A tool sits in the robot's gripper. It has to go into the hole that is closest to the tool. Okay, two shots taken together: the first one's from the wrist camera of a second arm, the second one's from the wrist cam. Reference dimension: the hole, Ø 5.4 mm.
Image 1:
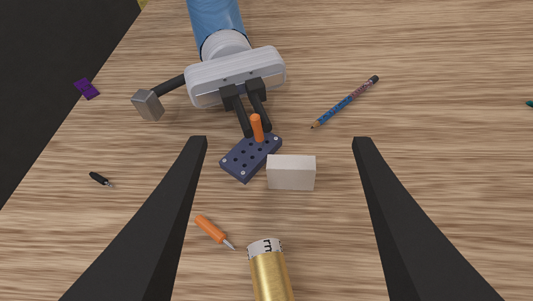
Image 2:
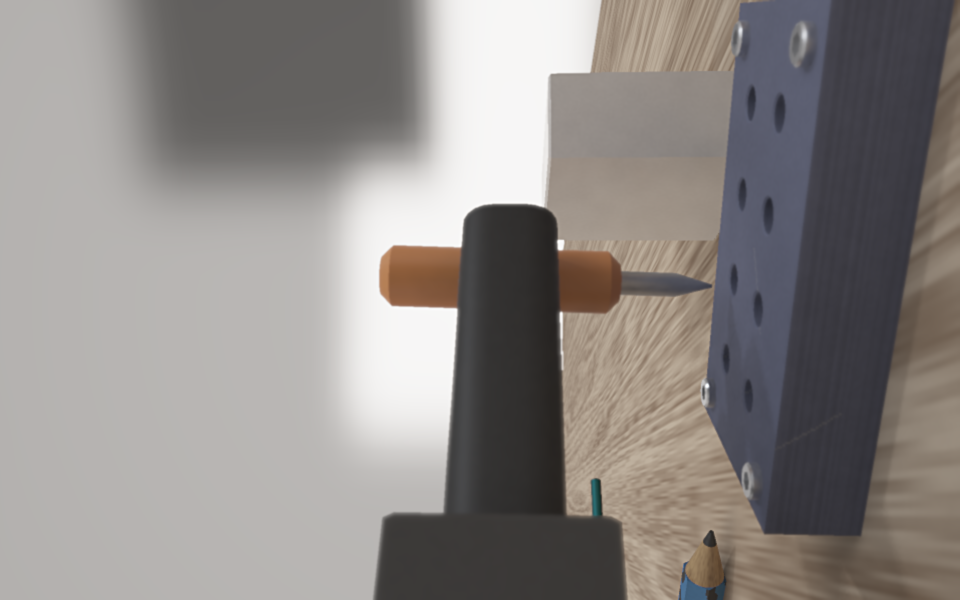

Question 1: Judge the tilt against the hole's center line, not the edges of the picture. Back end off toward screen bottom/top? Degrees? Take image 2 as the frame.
Toward screen top, 2°
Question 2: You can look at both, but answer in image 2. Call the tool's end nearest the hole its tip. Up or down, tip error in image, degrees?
Down 2°
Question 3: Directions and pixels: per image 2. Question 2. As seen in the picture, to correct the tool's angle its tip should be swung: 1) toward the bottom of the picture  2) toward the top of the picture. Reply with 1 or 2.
2
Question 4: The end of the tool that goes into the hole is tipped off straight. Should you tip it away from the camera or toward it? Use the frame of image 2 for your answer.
toward
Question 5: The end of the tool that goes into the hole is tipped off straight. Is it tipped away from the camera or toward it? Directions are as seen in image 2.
away
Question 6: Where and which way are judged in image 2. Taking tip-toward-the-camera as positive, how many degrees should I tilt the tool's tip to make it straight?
2 degrees
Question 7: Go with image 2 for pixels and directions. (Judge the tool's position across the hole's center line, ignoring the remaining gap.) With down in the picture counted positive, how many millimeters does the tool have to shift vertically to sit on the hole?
-1.1 mm
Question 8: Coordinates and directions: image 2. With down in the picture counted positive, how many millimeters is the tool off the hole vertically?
1.1 mm
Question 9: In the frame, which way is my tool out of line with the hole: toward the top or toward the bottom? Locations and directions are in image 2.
bottom
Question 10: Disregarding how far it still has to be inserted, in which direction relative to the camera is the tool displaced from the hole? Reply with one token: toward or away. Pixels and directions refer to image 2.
away
